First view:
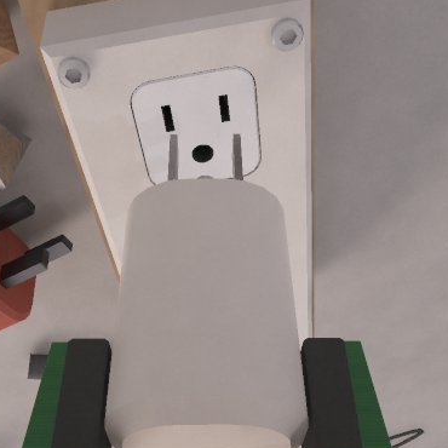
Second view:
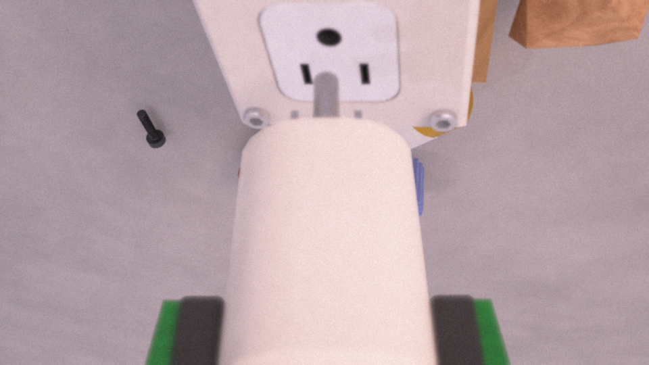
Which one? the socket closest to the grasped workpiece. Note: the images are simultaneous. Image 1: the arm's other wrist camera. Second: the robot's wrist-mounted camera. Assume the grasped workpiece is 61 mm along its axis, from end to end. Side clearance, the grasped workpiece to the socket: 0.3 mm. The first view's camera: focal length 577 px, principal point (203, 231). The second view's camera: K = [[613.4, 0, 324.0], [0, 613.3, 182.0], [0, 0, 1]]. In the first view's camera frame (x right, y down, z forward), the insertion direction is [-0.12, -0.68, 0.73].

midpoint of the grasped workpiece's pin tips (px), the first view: (205, 162)
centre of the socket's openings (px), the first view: (199, 132)
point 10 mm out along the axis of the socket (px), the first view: (204, 158)
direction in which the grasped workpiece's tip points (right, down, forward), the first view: [0.00, -0.78, 0.63]
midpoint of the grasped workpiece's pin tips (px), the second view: (326, 101)
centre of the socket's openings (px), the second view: (332, 57)
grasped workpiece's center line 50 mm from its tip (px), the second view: (327, 338)
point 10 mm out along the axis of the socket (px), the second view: (327, 95)
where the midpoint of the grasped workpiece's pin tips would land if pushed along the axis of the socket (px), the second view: (332, 58)
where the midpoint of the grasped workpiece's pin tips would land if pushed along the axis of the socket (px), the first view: (199, 132)
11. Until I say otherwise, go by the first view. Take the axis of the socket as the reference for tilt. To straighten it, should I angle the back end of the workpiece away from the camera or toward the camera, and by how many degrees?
Toward the camera, 7.2 degrees
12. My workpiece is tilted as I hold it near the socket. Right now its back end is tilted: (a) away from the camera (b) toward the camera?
a
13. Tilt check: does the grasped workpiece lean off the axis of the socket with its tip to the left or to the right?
right
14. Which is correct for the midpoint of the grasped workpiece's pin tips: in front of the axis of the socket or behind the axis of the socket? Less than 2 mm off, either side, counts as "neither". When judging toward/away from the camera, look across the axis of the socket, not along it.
neither
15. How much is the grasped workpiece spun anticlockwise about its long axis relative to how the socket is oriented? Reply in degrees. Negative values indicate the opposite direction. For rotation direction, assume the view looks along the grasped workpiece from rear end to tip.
-6.8
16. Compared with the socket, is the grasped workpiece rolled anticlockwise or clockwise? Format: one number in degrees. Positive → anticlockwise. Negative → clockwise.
-6.8
